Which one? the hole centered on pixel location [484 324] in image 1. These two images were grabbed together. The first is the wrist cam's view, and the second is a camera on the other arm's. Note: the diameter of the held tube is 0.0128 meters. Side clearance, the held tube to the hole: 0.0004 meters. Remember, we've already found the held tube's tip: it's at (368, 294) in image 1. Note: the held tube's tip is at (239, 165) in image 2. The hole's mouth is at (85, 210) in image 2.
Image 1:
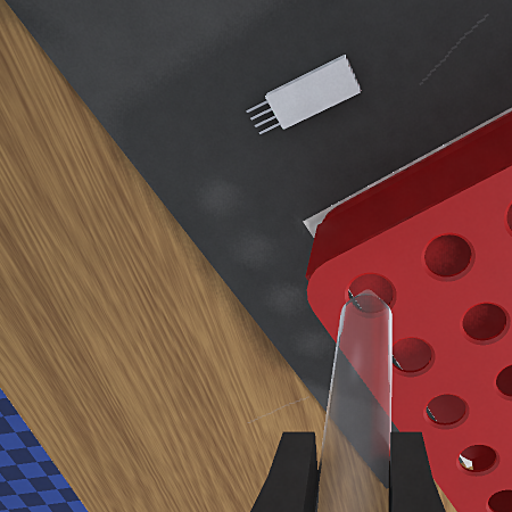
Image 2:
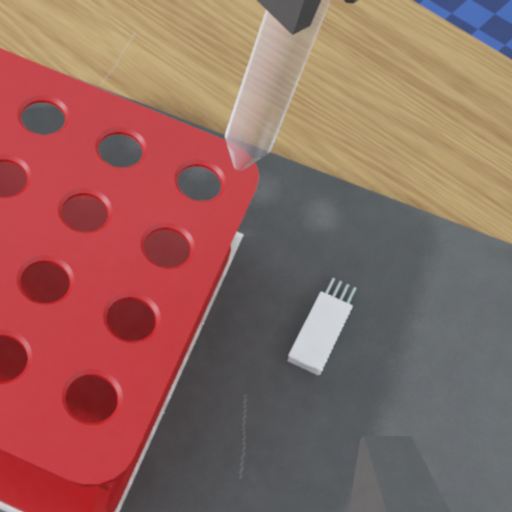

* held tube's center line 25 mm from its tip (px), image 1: (364, 348)
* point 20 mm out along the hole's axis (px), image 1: (494, 361)
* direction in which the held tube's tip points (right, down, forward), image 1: [0.03, -0.53, 0.84]
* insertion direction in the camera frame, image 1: [0.01, -0.54, 0.84]
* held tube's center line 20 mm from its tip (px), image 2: (256, 118)
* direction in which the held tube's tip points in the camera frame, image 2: [-0.14, 0.51, 0.85]
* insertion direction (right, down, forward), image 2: [-0.13, 0.50, 0.86]
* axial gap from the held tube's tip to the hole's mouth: 20 mm
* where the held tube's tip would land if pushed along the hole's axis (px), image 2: (225, 206)
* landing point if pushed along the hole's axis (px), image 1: (369, 261)
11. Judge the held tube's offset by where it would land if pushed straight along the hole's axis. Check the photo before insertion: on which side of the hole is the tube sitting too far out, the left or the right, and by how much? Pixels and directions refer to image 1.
The left, 32 mm
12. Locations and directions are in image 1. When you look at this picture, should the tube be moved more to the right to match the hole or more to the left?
right
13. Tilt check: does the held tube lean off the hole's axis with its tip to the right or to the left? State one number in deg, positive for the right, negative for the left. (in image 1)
1
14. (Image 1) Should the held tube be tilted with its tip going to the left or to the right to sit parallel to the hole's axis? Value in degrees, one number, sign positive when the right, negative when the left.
-1
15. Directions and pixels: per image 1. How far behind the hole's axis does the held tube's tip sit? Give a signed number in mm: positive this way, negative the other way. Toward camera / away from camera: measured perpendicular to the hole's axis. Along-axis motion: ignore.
-26
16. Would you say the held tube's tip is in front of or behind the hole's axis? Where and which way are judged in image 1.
in front
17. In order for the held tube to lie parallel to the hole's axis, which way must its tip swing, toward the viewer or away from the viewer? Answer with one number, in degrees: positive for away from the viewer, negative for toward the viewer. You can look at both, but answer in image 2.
1
